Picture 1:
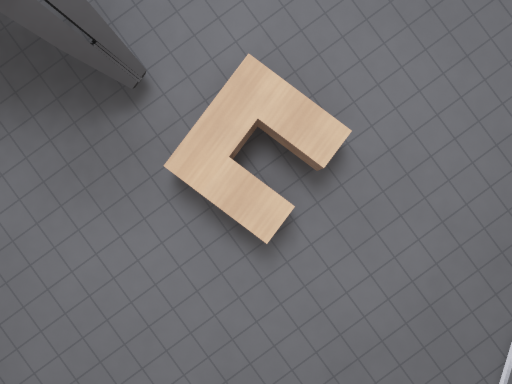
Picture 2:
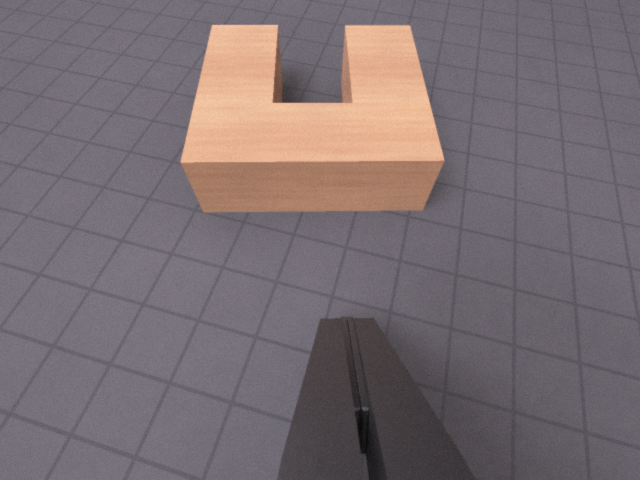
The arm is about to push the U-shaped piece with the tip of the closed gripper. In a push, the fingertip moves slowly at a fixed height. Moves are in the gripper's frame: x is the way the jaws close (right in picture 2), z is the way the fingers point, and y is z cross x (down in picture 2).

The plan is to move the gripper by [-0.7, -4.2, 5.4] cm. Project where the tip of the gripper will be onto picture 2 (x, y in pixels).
[319, 166]

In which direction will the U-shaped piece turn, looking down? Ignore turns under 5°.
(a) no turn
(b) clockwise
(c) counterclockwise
a
